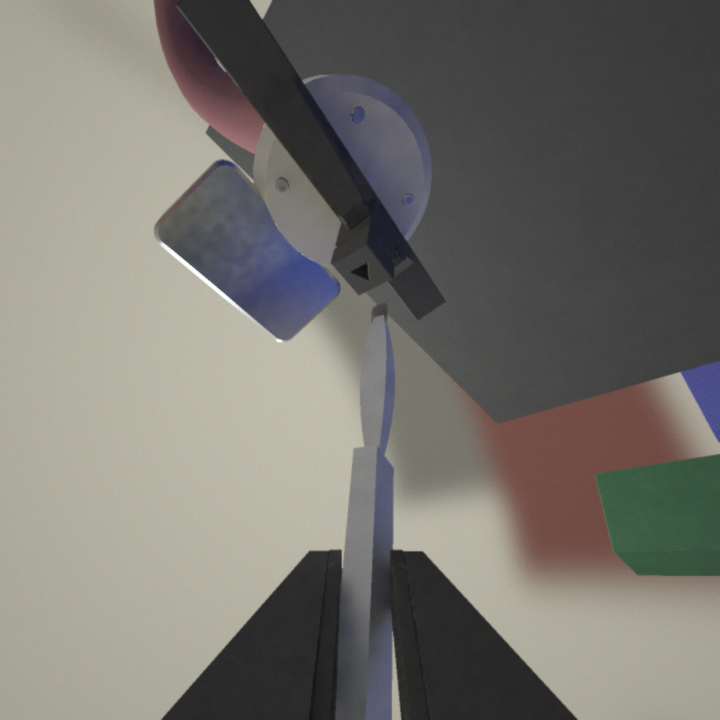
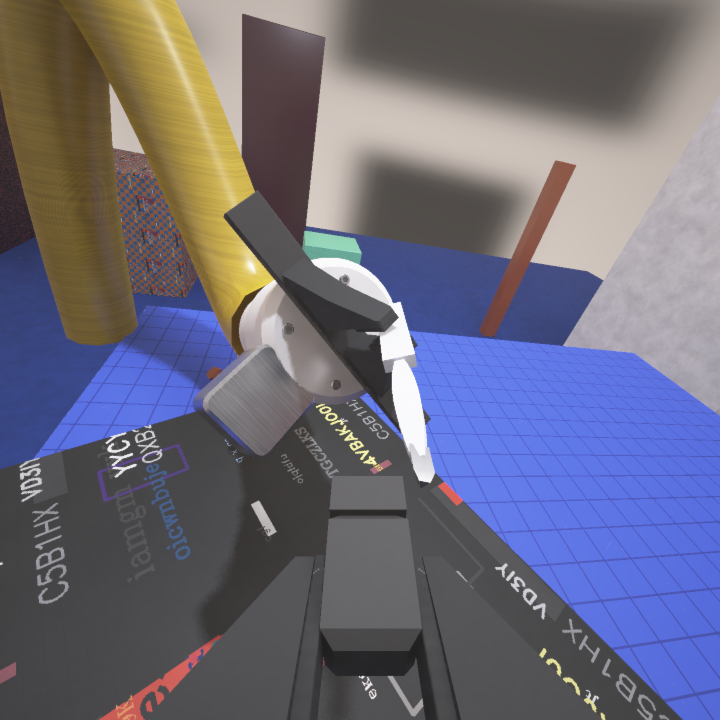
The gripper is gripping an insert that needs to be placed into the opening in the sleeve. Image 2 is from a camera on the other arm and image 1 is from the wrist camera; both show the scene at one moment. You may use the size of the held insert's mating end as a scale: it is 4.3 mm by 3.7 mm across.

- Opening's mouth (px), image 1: (362, 271)
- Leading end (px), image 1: (381, 305)
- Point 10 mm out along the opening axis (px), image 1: (357, 297)
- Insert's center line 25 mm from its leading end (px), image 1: (378, 379)
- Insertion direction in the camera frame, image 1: [0.10, -0.77, 0.64]
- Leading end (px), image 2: (423, 483)
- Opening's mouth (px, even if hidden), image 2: (367, 494)
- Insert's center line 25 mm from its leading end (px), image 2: (407, 401)
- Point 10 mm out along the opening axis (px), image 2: (366, 452)
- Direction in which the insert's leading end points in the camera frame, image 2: [0.00, 0.50, -0.87]
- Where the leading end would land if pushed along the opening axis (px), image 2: (425, 492)
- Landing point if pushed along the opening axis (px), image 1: (381, 300)
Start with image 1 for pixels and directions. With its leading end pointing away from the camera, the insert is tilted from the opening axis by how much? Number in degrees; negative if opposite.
1
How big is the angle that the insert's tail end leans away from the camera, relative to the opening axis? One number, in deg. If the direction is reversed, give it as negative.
-1
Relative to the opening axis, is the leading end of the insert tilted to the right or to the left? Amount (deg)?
2° left
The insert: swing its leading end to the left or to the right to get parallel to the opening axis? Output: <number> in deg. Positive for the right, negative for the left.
2
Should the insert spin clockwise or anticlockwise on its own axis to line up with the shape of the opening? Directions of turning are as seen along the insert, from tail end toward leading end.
Anticlockwise
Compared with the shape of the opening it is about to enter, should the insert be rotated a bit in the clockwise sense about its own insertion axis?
No
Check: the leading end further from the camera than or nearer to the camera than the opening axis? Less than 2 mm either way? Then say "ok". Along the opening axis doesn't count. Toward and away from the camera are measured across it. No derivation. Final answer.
Further
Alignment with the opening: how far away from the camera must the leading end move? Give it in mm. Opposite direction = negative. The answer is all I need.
-8.5
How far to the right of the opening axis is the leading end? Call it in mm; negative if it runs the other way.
6.0
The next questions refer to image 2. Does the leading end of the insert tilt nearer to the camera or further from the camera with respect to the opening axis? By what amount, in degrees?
2° nearer
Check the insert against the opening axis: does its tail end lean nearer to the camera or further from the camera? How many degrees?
2° further
